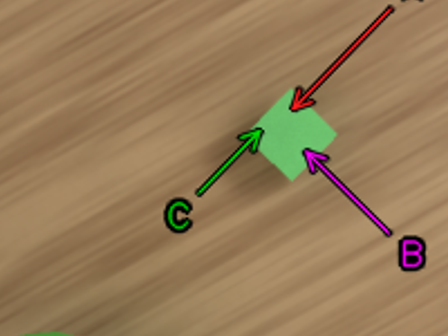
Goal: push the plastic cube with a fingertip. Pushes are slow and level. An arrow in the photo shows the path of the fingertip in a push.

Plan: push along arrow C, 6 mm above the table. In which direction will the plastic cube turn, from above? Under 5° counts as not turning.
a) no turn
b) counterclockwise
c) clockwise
c
